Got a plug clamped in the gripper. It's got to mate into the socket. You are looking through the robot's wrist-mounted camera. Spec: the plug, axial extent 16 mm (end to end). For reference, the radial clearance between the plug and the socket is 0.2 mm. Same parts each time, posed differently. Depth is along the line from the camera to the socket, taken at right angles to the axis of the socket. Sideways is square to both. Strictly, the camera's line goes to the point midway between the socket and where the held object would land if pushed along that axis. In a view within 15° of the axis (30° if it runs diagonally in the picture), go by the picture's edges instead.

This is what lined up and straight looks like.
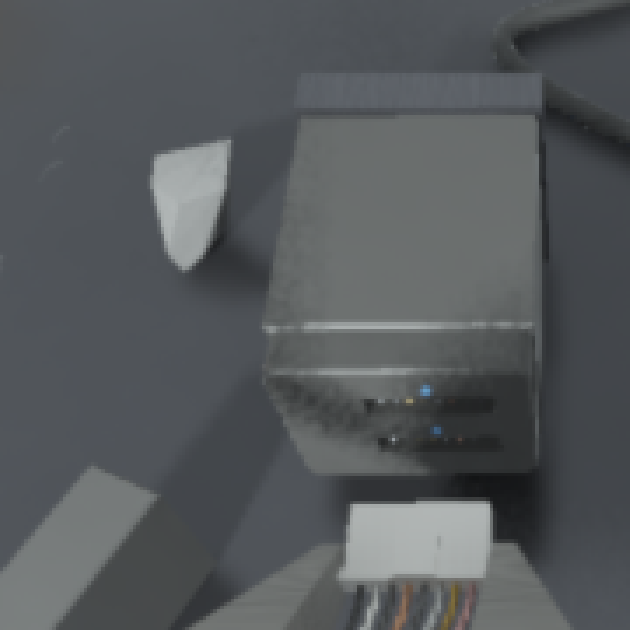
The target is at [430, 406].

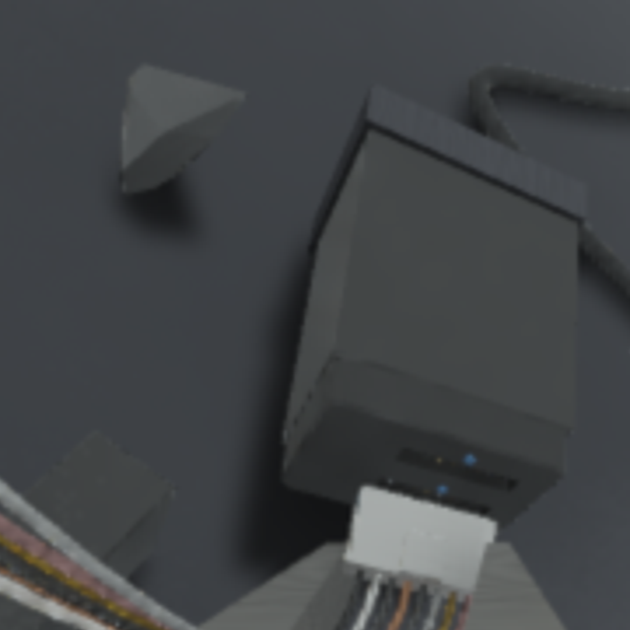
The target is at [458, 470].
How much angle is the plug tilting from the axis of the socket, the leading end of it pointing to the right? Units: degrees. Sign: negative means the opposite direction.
3
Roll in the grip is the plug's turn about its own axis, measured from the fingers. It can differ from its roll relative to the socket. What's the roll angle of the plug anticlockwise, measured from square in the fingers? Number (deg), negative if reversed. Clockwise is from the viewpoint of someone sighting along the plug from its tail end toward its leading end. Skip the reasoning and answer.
-25
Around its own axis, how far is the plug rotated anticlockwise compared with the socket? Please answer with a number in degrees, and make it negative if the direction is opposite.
6
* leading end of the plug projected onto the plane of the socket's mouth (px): [435, 437]

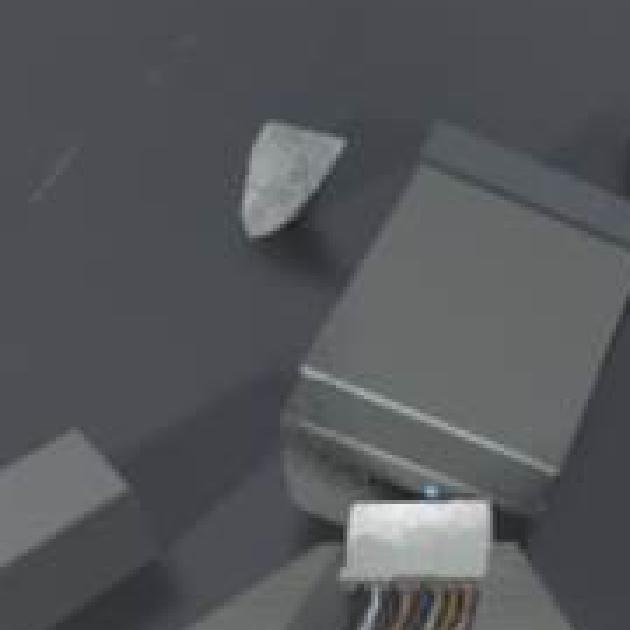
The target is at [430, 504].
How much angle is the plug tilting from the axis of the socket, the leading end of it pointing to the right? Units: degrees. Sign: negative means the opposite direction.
-18
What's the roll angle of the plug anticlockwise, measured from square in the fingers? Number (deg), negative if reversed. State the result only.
0
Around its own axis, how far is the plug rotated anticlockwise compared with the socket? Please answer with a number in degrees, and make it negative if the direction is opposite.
14
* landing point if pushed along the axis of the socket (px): [431, 491]

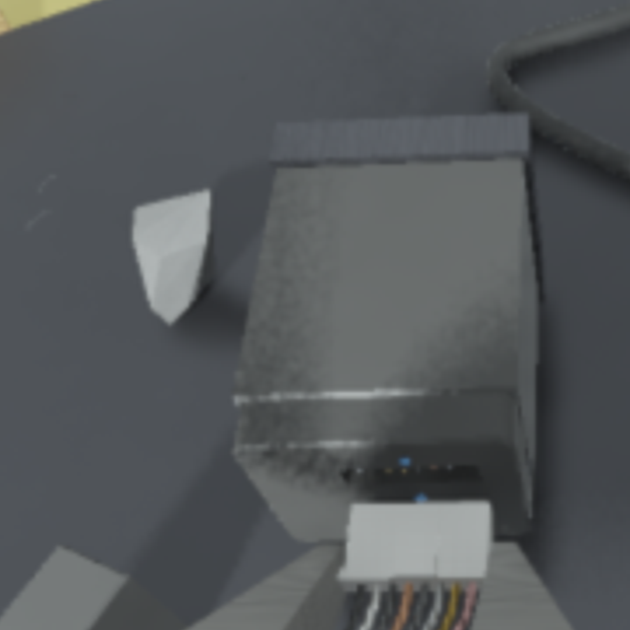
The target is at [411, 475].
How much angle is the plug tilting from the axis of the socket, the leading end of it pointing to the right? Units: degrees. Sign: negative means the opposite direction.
0
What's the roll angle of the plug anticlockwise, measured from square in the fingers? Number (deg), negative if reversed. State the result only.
0
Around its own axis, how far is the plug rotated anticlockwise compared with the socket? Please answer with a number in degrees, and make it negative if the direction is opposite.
-2
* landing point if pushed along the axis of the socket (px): [424, 481]

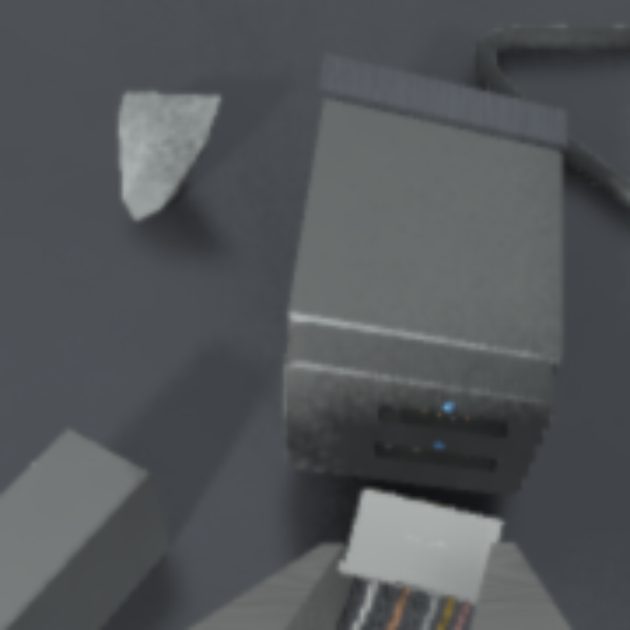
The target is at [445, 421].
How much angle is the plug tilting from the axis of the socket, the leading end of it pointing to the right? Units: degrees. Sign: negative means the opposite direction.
9
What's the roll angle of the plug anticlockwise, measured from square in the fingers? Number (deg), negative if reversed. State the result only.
-12
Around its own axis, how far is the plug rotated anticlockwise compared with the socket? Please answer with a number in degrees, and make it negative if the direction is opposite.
2
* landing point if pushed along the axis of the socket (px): [439, 411]

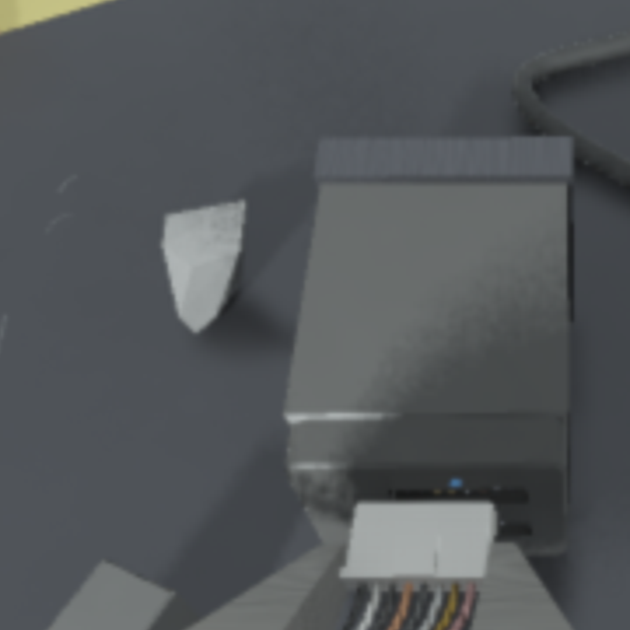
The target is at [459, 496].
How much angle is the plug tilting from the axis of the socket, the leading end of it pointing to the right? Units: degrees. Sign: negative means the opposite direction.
3
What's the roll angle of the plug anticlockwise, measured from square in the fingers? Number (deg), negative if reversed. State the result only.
4
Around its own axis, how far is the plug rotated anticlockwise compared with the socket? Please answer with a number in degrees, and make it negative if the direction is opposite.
4
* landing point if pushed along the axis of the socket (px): [428, 495]

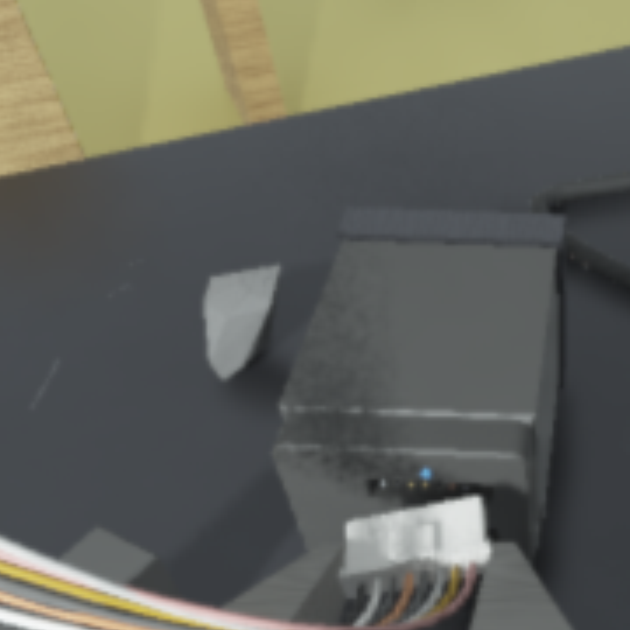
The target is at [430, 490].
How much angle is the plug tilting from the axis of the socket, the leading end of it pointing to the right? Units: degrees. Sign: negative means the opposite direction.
-8
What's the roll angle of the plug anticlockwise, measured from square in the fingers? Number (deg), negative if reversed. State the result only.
7
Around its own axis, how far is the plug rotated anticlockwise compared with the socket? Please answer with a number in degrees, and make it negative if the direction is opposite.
7
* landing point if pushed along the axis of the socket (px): [427, 471]

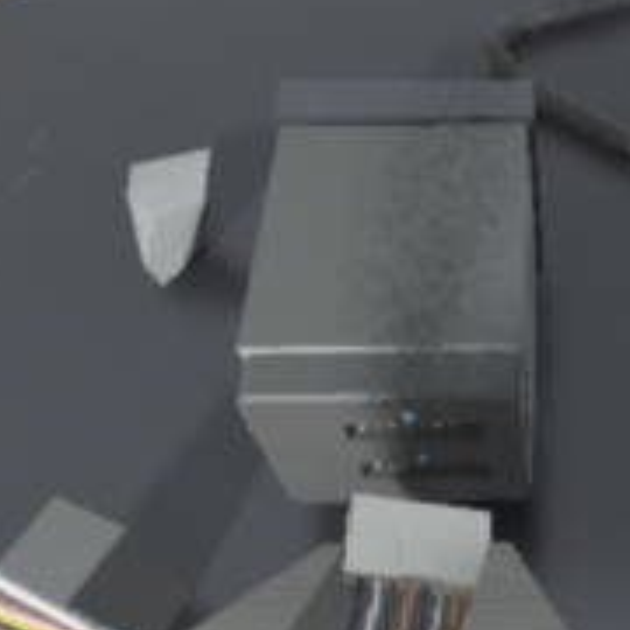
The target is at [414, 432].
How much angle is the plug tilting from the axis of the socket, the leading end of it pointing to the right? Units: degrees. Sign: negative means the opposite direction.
-1
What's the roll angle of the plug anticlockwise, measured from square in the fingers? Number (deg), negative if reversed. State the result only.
-22
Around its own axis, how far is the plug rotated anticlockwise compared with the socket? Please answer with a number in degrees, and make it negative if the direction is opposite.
-22
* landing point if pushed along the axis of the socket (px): [425, 447]
